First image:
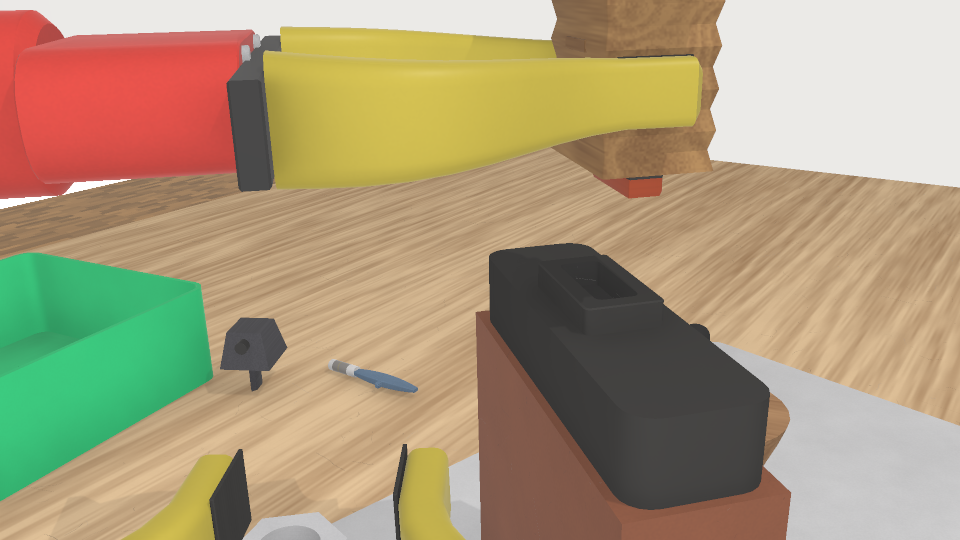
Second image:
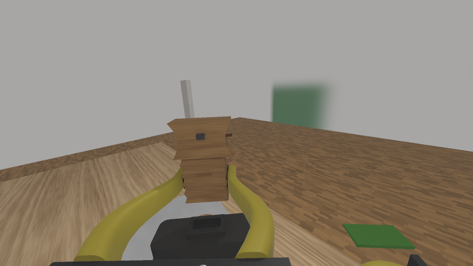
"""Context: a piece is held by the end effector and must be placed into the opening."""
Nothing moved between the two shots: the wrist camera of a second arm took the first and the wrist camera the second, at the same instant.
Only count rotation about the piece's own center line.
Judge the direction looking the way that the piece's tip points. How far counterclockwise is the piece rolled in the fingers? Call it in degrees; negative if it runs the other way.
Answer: 3
